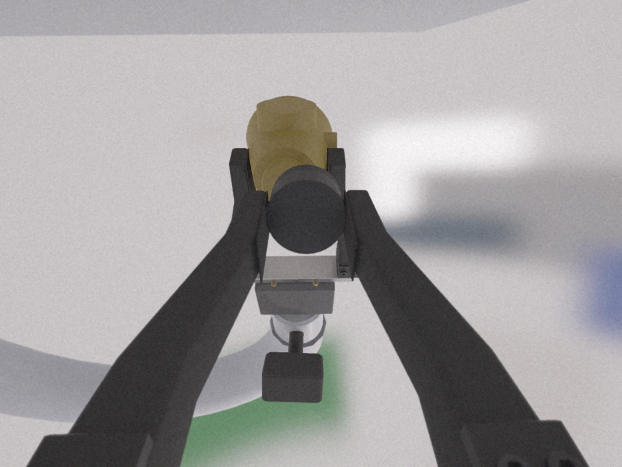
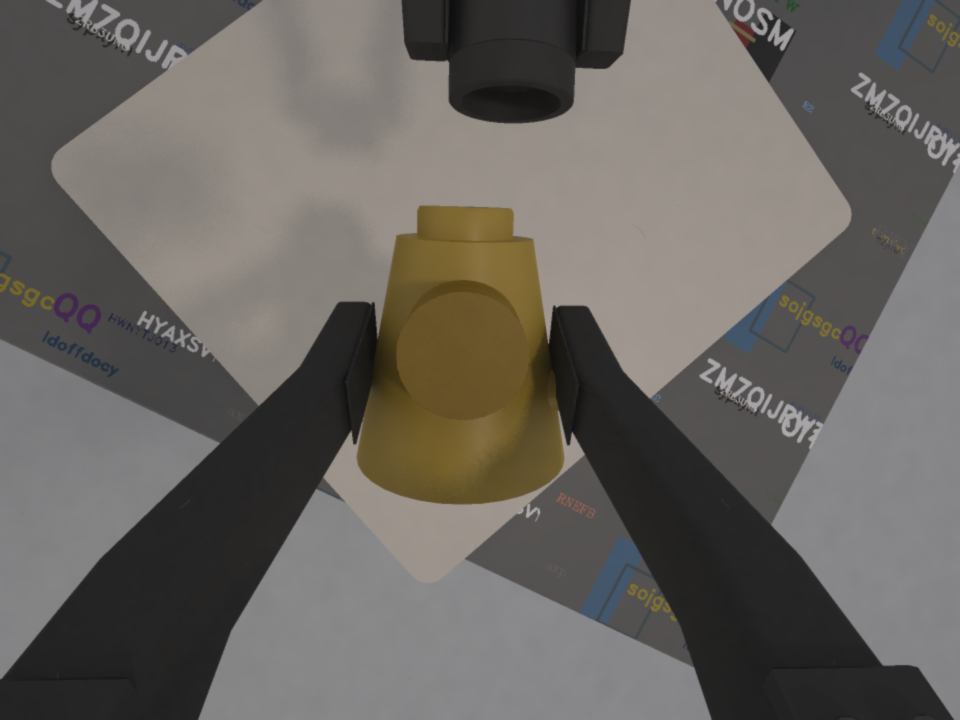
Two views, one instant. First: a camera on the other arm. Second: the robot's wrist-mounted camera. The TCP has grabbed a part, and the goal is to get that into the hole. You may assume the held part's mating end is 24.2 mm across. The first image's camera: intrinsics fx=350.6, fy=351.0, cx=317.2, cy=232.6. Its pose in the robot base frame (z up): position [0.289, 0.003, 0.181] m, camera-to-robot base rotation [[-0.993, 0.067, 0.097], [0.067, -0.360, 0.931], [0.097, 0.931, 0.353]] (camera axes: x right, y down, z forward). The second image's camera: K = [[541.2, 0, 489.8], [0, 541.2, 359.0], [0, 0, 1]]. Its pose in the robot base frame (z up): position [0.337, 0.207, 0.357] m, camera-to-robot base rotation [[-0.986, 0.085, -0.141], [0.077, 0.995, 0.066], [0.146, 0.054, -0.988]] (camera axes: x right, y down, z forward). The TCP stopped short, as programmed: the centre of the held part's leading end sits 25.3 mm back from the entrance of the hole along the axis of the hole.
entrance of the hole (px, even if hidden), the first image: [306, 198]
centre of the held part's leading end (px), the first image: [285, 185]
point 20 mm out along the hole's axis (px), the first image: [306, 185]
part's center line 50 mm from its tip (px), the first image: [289, 149]
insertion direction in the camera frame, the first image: [0.03, 0.42, -0.91]
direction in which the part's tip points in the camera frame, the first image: [0.03, 0.56, -0.83]
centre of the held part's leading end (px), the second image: [465, 207]
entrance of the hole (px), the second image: [510, 104]
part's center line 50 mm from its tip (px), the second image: [462, 395]
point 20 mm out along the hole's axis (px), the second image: [508, 187]
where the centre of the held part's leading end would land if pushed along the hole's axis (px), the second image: [468, 100]
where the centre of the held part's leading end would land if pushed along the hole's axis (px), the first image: [282, 202]
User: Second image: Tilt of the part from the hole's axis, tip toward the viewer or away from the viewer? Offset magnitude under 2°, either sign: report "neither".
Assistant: toward
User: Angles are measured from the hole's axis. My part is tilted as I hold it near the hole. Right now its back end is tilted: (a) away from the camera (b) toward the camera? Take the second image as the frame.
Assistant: a
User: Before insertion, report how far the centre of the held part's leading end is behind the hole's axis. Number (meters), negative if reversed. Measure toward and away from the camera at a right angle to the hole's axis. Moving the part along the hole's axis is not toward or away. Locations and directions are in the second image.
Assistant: -0.0020
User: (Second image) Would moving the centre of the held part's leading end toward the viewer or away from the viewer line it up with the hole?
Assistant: away
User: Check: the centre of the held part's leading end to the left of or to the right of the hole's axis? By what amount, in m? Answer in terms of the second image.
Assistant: left, 0.0105 m
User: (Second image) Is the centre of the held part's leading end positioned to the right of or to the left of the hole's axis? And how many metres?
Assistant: left, 0.0105 m
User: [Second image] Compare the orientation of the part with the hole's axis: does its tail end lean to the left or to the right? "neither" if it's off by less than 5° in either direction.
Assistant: neither
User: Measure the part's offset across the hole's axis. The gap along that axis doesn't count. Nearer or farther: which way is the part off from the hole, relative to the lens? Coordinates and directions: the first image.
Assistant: Farther
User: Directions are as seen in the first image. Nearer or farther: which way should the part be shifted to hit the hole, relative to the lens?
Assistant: Nearer
